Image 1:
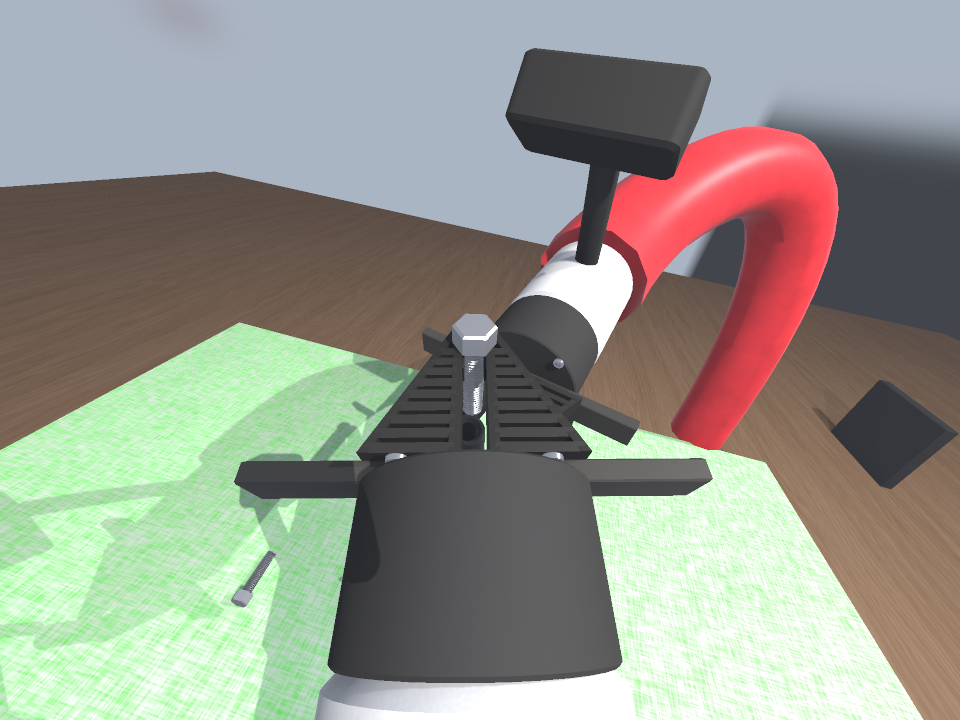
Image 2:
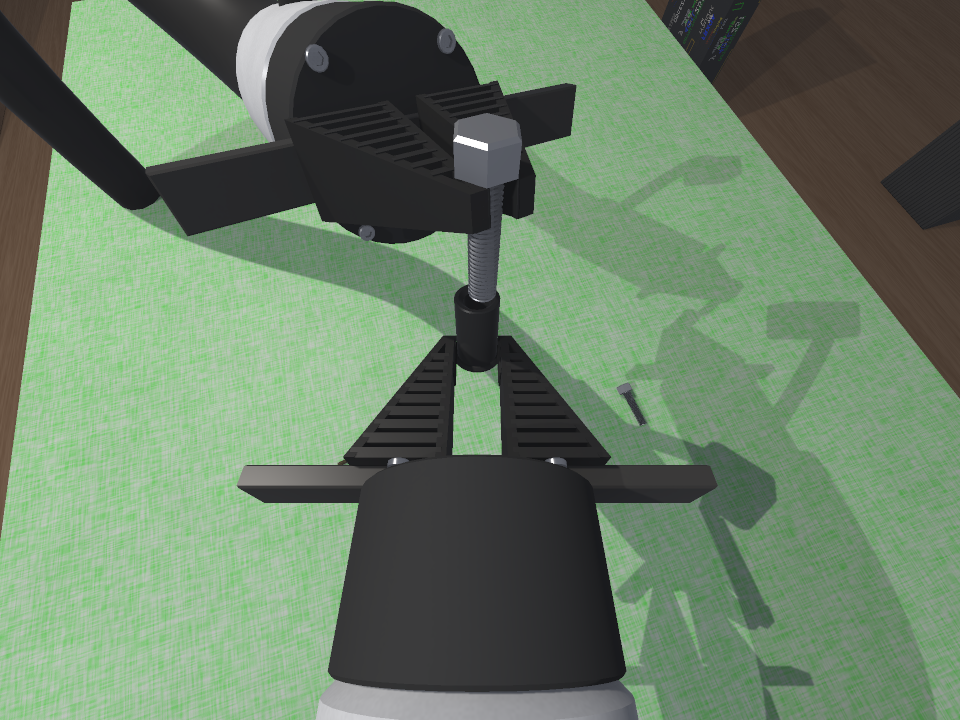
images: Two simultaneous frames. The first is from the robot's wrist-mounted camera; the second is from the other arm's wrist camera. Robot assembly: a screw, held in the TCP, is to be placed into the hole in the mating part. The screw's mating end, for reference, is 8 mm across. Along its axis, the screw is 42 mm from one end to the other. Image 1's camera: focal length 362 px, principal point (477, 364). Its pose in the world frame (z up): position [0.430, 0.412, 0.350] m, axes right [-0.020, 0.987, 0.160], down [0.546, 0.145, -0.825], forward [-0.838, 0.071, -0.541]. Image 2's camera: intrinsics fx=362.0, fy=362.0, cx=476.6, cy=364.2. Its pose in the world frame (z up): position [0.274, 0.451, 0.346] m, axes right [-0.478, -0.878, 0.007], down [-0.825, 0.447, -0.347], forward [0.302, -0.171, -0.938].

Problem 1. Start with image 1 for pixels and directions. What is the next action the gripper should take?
Swing the screw's tail end 4 degrees towards the camera, pivoting on its leading end. Shift the screw 2 mm left and 6 mm towards the camera. Then guide it straight in.
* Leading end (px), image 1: (472, 407)
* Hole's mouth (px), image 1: (467, 429)
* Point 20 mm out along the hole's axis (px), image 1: (466, 400)
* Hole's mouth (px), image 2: (477, 297)
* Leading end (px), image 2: (482, 292)
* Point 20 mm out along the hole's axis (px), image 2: (477, 238)
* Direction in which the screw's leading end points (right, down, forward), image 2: [-0.01, 0.57, 0.82]
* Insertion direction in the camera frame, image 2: [0.00, 0.62, 0.78]
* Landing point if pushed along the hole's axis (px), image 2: (482, 310)
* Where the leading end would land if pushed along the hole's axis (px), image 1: (472, 417)
